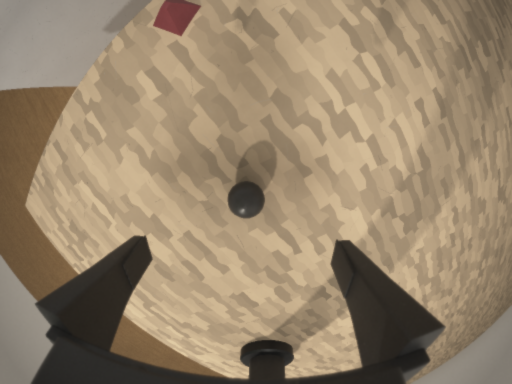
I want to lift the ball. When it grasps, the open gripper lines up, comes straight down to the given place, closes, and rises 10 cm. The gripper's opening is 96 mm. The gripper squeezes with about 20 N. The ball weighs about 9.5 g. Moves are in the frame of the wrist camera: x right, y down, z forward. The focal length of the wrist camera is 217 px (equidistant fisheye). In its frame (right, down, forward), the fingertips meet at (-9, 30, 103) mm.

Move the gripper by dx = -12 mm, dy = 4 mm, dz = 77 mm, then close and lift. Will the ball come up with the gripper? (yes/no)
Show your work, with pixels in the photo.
Open fingertips: (177, 230) and (288, 233)
Their height above the table: 26 mm
Way in: clear.
Between the pads: nothing. They close 7 mm to the side of it.
Answer: no

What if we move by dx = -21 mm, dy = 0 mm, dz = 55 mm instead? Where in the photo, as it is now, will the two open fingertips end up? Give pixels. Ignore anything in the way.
(158, 229) and (280, 233)

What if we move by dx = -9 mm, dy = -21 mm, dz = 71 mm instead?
(177, 202) and (292, 204)

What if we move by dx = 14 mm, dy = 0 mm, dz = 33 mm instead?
(190, 237) and (335, 238)

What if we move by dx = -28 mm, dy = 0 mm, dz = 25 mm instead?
(131, 235) and (274, 243)
